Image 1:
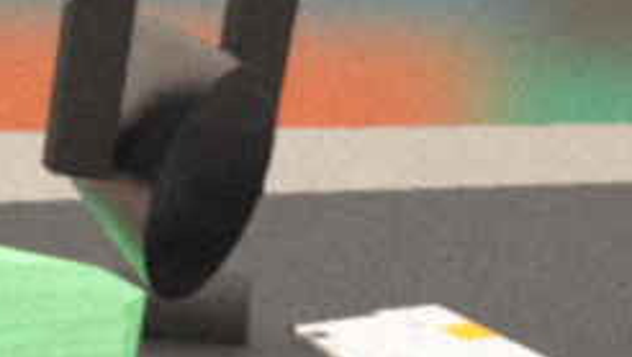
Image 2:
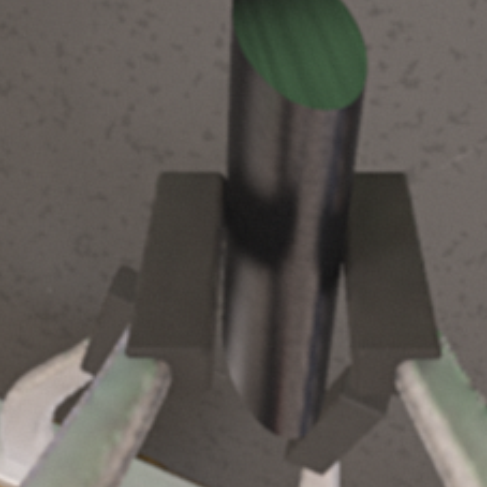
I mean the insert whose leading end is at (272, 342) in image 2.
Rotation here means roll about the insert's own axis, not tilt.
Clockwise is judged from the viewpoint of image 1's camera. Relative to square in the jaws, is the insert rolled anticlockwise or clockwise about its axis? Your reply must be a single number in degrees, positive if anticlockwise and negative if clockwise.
-11
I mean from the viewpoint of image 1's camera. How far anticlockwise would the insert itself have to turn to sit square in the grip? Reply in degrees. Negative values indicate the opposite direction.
+11
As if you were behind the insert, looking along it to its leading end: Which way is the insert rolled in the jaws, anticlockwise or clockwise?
anticlockwise
